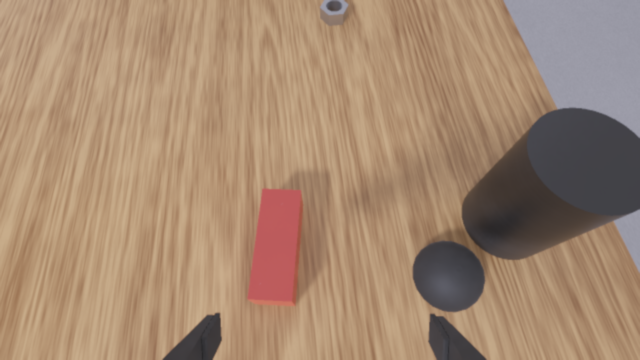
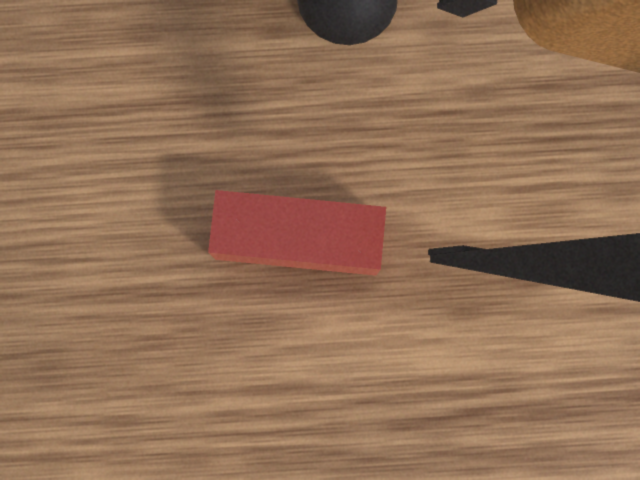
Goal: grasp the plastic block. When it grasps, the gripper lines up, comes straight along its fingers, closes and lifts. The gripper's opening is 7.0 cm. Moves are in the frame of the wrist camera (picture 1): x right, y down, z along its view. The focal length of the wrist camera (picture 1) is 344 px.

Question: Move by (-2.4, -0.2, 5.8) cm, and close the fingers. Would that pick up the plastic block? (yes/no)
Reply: yes
